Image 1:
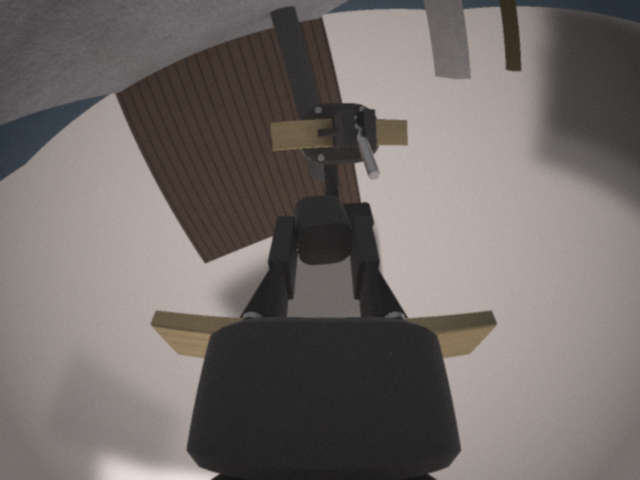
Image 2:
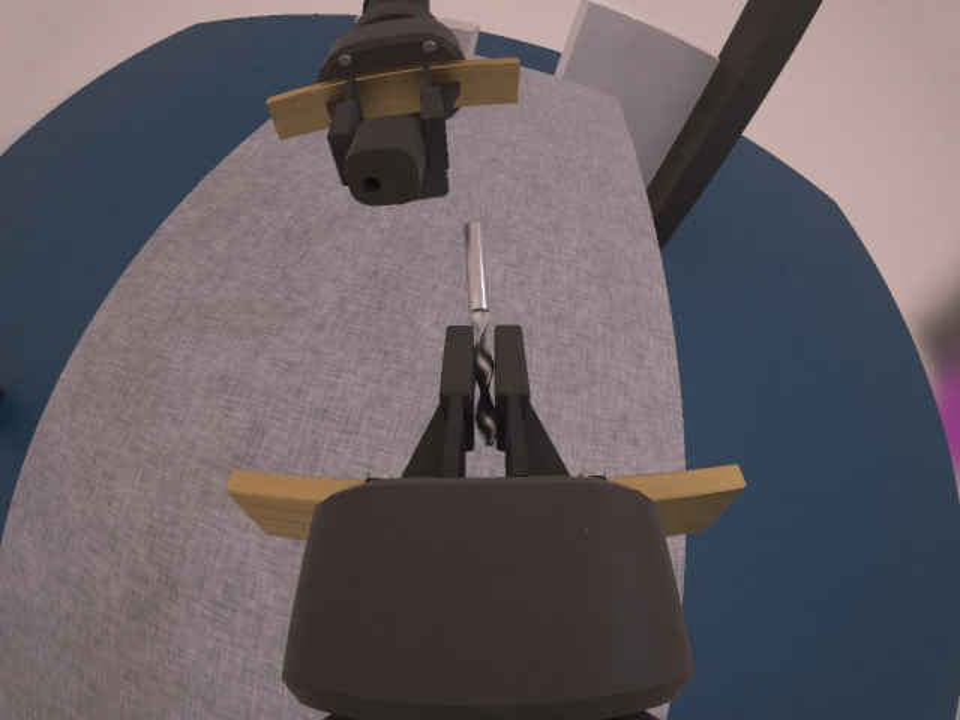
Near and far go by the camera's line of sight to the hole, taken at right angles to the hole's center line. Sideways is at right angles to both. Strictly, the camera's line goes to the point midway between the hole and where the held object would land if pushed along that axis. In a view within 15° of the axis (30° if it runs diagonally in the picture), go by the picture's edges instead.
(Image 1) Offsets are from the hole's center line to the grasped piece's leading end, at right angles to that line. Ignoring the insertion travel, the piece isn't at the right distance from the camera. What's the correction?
Move it farther from the camera.

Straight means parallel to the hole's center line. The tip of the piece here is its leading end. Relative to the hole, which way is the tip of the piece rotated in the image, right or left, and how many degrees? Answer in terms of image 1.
Left, 7 degrees

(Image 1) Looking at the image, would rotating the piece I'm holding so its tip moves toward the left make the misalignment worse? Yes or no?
Yes

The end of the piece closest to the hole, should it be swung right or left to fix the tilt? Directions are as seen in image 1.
It should be swung right.

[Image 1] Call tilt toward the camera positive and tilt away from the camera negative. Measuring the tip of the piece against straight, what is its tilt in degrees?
-9°

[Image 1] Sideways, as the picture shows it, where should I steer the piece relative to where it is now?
Further left
